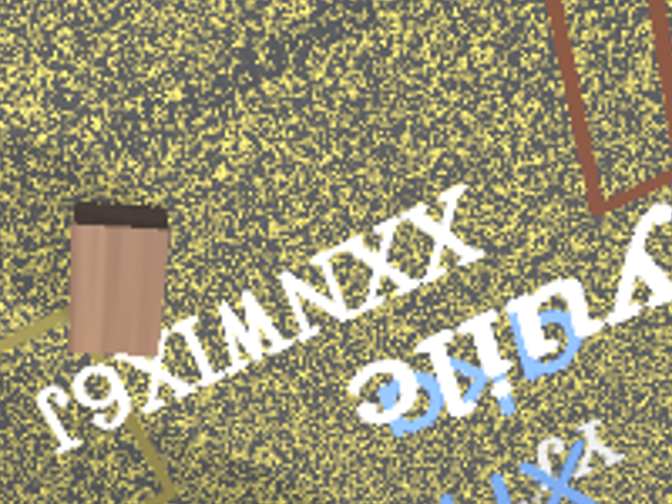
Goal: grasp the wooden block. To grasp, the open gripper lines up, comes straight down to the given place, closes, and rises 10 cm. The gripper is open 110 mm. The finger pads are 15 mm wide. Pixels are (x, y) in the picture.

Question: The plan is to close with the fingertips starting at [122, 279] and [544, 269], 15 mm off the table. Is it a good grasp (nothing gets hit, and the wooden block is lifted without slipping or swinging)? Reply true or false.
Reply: false
